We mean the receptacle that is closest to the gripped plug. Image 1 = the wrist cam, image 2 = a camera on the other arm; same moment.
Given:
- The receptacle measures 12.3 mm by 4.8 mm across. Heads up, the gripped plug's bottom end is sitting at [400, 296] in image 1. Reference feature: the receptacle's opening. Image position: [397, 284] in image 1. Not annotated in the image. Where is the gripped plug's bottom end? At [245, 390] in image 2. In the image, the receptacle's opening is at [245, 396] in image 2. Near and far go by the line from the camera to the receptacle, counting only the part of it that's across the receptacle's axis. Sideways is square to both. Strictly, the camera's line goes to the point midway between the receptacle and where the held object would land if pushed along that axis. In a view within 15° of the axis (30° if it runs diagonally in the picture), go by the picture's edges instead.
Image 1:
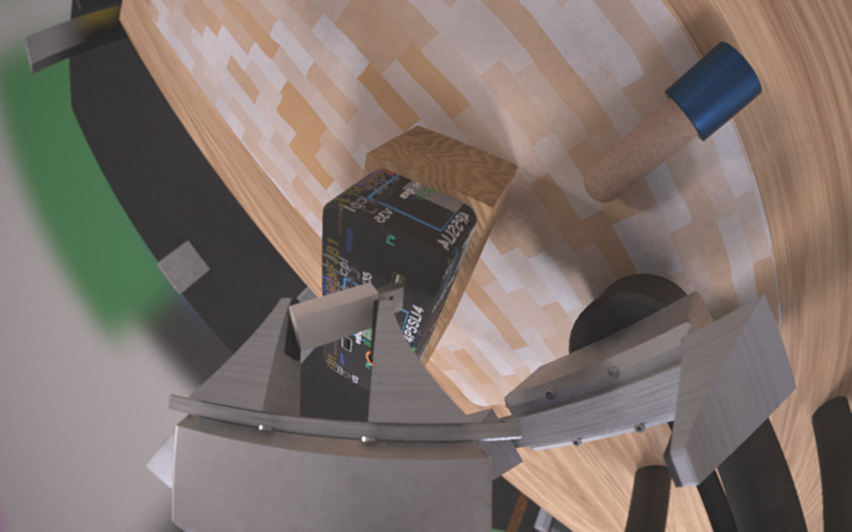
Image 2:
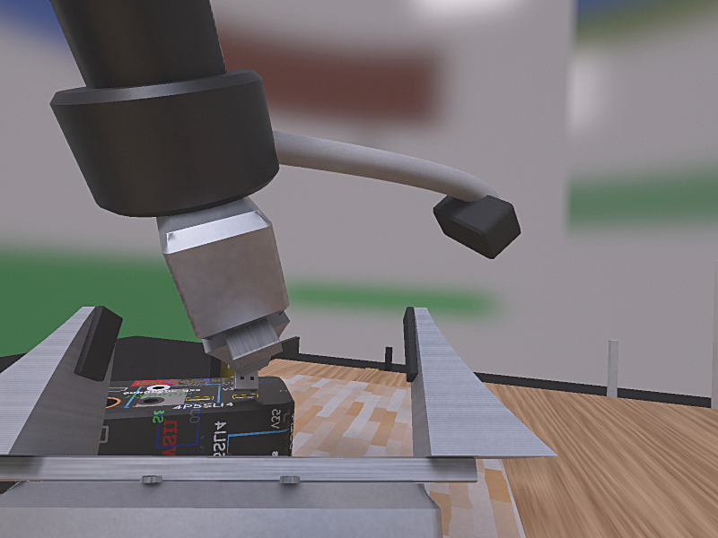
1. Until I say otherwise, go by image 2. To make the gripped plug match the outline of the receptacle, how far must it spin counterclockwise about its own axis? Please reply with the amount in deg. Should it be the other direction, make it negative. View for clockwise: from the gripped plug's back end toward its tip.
-12
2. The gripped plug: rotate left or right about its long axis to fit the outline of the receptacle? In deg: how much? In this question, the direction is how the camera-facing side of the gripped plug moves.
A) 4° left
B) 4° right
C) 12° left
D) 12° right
C
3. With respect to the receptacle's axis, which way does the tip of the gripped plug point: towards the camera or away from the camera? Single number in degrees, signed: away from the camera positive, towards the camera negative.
-32
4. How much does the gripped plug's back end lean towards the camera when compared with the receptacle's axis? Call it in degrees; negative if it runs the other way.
-32
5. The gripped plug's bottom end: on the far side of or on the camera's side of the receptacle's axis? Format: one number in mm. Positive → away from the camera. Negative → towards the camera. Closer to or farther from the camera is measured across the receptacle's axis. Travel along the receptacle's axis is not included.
-4
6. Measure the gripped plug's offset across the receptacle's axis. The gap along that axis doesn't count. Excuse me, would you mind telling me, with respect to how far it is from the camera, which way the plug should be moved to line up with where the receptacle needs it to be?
Farther from the camera
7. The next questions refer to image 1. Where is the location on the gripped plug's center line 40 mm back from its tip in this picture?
[306, 326]
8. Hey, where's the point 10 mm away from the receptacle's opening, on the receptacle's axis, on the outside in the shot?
[385, 299]
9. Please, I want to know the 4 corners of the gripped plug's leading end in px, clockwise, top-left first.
[398, 281], [404, 287], [402, 310], [397, 304]
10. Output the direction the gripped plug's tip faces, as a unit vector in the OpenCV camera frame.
[0.83, -0.24, 0.51]
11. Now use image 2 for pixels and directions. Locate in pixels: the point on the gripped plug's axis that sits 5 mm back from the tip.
[245, 380]
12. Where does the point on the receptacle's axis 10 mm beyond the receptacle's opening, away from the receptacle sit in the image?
[246, 377]
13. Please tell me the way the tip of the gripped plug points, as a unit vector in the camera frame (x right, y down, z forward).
[0.13, 0.84, -0.53]
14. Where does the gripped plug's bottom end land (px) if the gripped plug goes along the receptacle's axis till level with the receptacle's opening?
[245, 398]
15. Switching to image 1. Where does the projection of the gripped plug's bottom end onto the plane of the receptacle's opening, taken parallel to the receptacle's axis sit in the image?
[405, 289]
